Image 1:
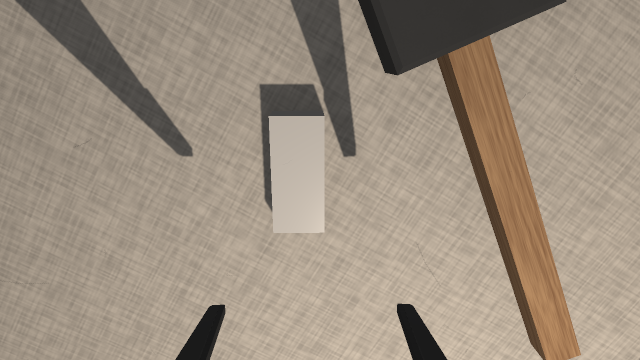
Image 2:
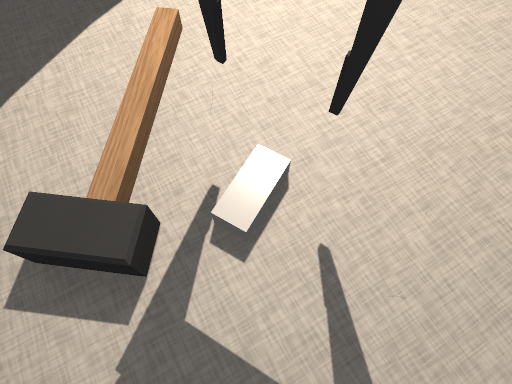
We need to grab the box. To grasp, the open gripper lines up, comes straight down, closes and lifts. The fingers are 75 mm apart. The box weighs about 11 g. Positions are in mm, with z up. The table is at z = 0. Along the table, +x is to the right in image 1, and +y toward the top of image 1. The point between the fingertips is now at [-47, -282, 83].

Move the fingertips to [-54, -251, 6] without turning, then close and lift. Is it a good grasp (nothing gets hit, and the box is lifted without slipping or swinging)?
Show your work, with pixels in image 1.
Open fingertips: [236, 187] and [361, 187]
Their height above the table: 6 mm
Way in: clear.
The fingers overlap it by 16 mm from their tips.
Width at the pads: 29 mm
Once gripped, the pads press on it head-on.
Weight: about 11 g
Center of mass: [298, 171], 11 mm horizontally from the middle of where it's gripped
The pads can hold that.
Answer: Yes.

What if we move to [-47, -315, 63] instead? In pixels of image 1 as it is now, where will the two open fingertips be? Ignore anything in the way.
[238, 340] and [385, 339]

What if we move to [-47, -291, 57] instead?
[237, 293] and [385, 292]

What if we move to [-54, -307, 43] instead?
[230, 304] and [367, 303]

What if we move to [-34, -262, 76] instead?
[255, 258] and [425, 257]

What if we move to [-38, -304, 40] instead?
[261, 295] and [396, 294]

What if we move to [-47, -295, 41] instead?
[243, 283] and [379, 282]

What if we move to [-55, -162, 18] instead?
[221, 25] and [370, 26]
